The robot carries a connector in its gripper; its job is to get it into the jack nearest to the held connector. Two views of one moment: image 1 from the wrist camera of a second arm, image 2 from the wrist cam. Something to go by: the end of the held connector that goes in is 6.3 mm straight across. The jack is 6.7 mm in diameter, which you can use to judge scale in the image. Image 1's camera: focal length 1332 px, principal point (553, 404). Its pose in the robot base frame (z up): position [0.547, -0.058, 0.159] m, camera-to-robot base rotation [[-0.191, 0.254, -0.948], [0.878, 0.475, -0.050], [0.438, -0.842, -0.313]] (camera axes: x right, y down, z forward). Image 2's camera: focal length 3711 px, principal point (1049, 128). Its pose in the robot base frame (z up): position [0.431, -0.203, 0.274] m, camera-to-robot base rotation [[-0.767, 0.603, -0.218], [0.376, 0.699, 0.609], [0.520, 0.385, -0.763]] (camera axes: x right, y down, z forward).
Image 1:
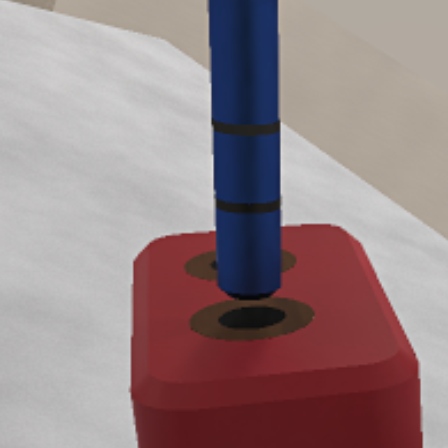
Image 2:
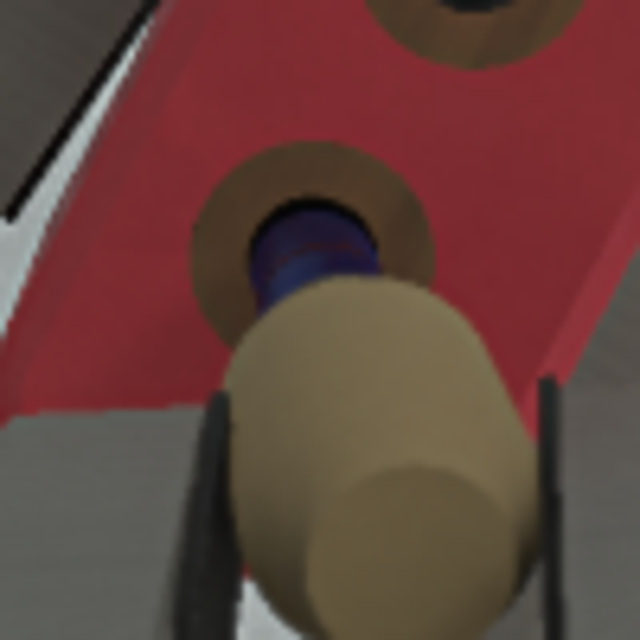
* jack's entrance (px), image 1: (252, 317)
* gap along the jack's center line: 2.6 mm
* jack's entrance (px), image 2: (312, 259)
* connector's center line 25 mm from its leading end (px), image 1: (244, 37)

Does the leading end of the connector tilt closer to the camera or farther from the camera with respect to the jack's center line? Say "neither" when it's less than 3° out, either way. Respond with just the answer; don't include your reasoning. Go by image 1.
neither
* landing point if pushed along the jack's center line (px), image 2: (312, 259)
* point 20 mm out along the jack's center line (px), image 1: (233, 120)
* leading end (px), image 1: (249, 293)
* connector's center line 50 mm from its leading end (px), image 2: (402, 539)

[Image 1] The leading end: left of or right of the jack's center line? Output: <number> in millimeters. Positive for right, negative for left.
0.0
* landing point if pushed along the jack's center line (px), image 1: (252, 317)
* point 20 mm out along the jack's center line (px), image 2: (311, 340)
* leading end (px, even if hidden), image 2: (312, 268)

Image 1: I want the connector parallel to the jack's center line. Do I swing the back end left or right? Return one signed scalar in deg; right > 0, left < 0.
-4

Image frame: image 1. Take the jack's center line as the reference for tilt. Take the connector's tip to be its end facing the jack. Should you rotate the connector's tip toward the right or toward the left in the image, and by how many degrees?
Toward the right, 4°
